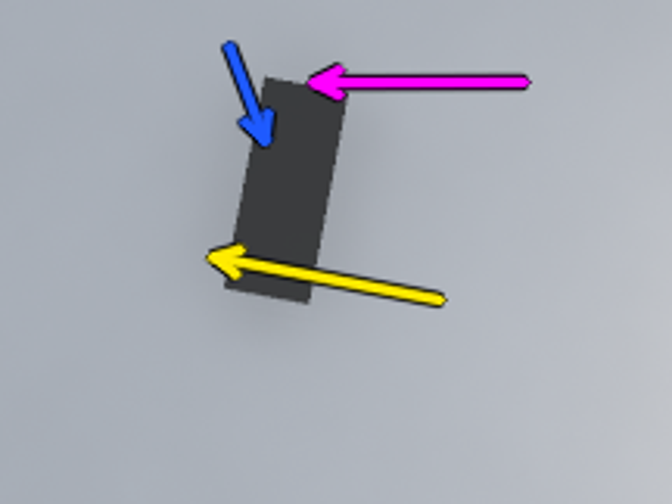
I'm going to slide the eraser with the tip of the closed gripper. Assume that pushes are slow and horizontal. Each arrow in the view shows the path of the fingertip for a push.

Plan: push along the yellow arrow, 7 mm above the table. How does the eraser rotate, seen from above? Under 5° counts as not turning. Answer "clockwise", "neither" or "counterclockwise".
clockwise
